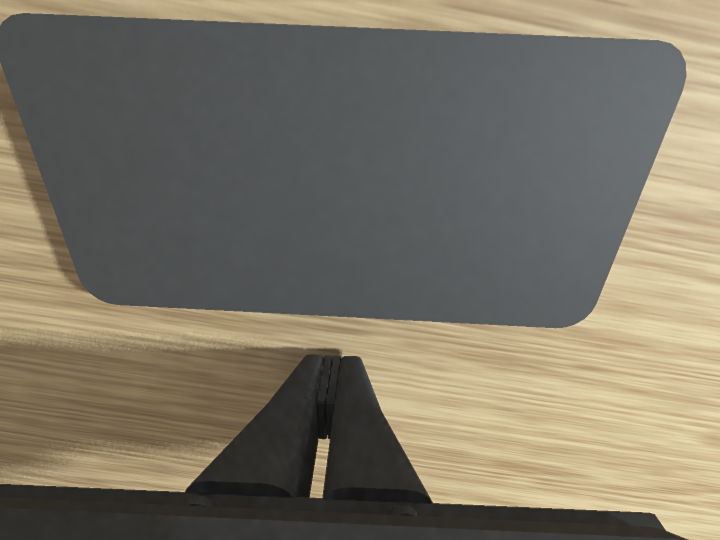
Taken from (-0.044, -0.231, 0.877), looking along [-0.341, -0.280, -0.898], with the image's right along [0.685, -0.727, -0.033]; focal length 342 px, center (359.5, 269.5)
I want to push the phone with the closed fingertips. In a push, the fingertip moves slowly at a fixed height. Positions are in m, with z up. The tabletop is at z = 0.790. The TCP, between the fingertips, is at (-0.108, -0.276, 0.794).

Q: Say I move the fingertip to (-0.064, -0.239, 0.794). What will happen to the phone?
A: It slides along with almost no turn.
